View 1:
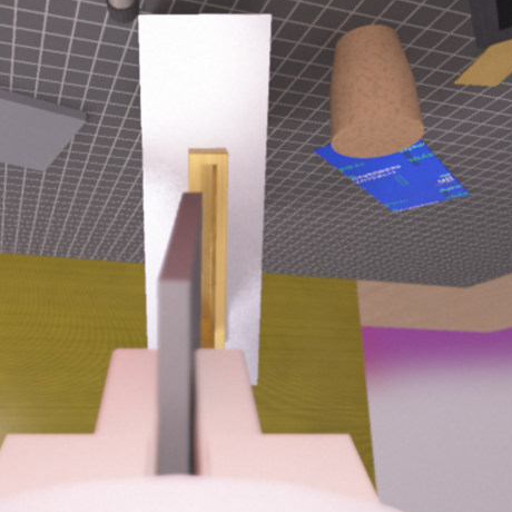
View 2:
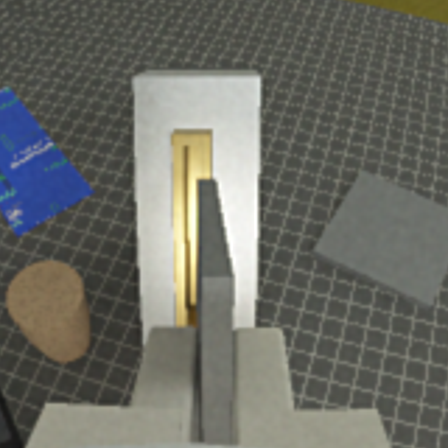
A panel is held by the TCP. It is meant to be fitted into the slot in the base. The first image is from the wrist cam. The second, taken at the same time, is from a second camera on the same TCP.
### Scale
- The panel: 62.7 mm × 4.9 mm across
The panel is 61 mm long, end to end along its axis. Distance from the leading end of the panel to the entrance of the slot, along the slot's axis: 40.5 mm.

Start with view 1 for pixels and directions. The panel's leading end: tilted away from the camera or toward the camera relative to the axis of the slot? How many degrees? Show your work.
If it were straight, the panel would be seen about 24° from end-on
It's seen about 24° from end-on
Its rear end leans 24 - 24 = 0°
Answer: 0 degrees
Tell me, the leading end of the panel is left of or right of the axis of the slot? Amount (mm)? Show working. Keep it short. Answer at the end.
Leading end at [191, 311], slot at [207, 261]
Gap along the axis ≈ 40.5 mm
Pushed straight in, it lands at [189, 260]
Its miss has a component of 18.6 px left
Scale that way ≈ 3.1 px/mm
Offset = 18.6 / 3.1 = 6.0 mm
Answer: left, 6.0 mm
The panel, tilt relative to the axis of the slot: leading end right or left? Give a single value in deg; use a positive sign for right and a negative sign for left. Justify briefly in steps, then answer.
Leading end at [191, 311]
50 mm back along its center line: [178, 422]
If it were straight, that would be at [197, 422]
The difference has a component of 19.2 px left
At about 5.56 px/mm, that's 19.2 / 5.56 = 3.5 mm
Its rear end leans asin(3.5 / 50) = 4° that way, so its leading end points right
Answer: 4
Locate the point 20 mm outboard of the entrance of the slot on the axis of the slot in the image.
[211, 283]
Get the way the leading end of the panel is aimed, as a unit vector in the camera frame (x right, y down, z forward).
[0.07, -0.31, 0.95]
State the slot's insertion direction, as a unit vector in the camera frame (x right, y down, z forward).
[0.00, -0.31, 0.95]
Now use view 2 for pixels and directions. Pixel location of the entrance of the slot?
[192, 244]
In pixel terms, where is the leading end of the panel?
[206, 299]
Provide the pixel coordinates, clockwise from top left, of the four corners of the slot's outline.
[182, 145], [200, 145], [201, 334], [186, 333]
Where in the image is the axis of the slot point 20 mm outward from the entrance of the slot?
[187, 268]
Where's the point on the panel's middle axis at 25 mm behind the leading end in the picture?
[209, 346]
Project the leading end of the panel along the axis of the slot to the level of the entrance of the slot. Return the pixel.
[211, 245]
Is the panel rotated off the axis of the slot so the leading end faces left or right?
left
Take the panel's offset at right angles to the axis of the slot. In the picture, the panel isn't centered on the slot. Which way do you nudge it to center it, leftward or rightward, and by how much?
Leftward, 6.0 mm
